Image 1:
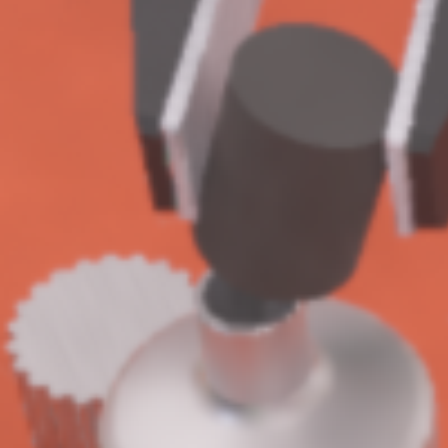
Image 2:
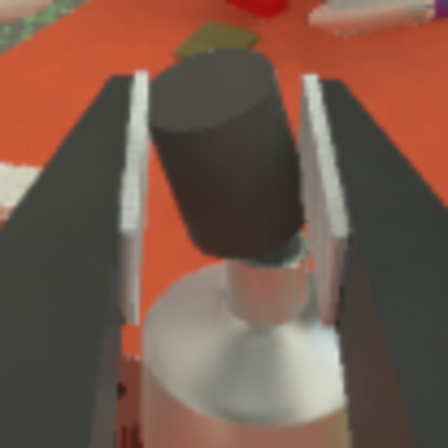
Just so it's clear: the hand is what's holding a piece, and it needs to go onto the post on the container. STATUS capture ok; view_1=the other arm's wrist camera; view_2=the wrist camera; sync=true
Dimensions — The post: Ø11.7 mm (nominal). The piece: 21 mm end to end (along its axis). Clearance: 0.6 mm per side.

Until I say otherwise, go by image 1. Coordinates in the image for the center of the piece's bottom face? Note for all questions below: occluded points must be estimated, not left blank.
(275, 241)

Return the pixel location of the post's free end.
(247, 292)

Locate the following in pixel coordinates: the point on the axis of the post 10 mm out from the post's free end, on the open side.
(236, 221)

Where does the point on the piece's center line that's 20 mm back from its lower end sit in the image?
(316, 95)

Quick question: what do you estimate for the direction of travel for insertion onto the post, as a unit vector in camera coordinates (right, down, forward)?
[0.06, 0.62, 0.78]

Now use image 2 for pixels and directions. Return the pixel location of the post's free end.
(269, 242)

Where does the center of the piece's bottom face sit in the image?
(249, 216)

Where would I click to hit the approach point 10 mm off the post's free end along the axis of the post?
(273, 183)

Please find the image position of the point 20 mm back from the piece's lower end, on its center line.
(209, 96)

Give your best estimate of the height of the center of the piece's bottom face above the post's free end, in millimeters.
6 mm

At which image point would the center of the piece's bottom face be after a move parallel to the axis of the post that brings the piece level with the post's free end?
(247, 250)

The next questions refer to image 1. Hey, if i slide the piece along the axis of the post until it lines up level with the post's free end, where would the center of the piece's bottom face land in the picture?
(281, 282)

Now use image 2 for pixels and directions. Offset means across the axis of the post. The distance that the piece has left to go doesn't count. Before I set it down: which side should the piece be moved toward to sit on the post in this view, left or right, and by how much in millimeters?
Right, 3 millimeters

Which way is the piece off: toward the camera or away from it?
Toward the camera, 2 mm.

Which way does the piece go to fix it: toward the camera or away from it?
Away from the camera, 2 mm.

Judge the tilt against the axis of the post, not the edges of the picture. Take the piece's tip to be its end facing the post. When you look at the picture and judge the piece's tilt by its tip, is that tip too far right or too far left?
The tip is too far right.

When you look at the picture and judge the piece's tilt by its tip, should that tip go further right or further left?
The tip should go further left.

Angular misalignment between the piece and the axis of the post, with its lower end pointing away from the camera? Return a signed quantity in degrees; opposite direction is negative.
+4

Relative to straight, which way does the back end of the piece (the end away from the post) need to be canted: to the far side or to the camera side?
Far side
